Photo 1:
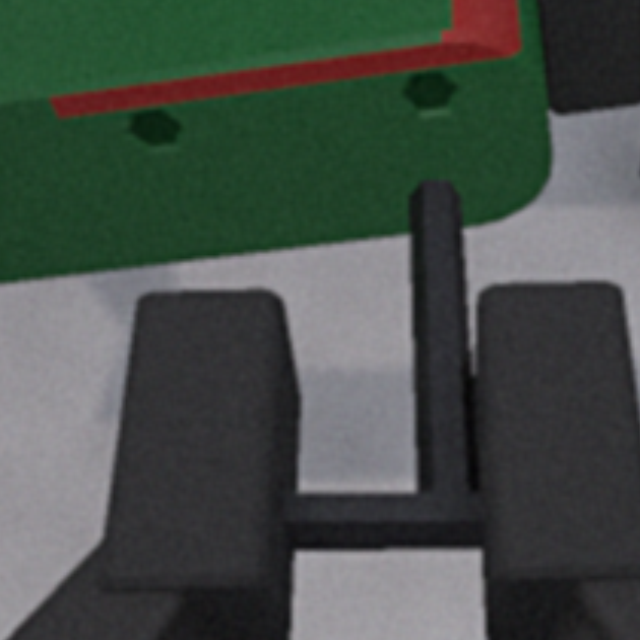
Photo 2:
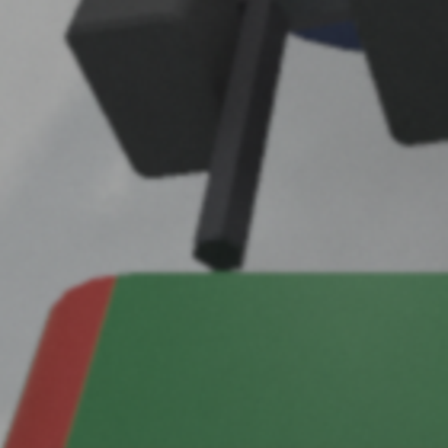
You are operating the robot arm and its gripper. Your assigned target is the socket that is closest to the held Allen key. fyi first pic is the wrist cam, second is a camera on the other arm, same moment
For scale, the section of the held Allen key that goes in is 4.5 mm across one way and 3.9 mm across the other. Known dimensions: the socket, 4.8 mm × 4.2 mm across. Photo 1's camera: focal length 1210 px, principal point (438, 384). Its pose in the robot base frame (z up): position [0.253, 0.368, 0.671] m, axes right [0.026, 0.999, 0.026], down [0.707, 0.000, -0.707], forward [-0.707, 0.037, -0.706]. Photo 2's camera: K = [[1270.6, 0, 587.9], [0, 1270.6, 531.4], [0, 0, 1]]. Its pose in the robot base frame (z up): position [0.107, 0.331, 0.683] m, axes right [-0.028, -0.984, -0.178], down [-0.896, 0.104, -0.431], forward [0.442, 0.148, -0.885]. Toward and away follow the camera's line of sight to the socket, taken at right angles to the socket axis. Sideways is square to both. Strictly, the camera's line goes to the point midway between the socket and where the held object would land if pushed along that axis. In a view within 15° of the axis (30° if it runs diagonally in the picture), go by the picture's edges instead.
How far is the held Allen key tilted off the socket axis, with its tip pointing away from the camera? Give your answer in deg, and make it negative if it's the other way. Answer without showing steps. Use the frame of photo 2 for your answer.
+0.6
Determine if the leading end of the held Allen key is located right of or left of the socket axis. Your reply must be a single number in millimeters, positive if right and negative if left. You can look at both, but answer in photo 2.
+1.0
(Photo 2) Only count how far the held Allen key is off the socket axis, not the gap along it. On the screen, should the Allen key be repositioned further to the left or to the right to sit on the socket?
It should be repositioned further to the left.
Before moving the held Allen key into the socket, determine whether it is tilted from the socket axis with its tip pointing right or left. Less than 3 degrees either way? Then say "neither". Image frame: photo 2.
neither
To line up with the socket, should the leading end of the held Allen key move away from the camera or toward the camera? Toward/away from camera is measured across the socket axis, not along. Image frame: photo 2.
Toward
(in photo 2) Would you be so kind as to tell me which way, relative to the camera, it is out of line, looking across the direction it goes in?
Away from the camera
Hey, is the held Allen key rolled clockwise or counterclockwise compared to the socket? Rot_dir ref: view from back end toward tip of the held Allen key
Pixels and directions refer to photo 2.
Clockwise
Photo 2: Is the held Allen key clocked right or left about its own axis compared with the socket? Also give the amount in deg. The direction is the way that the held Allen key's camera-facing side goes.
11.8 degrees left
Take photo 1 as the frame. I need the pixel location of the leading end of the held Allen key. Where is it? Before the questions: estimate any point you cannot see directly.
(434, 194)
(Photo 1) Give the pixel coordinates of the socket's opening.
(429, 94)
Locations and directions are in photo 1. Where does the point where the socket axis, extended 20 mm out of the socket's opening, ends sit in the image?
(434, 266)
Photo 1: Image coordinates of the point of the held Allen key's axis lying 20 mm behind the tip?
(443, 383)
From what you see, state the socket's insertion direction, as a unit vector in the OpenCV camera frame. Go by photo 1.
[-0.02, -0.81, 0.59]
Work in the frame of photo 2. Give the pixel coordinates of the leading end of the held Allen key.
(218, 256)
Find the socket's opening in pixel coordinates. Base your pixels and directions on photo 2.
(185, 328)
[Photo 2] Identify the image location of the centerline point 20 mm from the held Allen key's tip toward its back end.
(252, 91)
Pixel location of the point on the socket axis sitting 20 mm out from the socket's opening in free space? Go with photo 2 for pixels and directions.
(231, 148)
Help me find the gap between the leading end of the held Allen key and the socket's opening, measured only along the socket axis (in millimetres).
10.0
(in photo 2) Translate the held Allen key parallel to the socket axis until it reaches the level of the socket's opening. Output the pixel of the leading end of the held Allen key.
(195, 351)
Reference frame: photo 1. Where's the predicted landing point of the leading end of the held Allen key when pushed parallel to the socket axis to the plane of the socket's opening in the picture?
(432, 114)
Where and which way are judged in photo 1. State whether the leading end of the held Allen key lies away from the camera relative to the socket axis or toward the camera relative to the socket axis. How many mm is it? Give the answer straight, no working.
2.3 mm away
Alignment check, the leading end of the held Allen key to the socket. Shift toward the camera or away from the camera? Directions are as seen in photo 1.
Toward
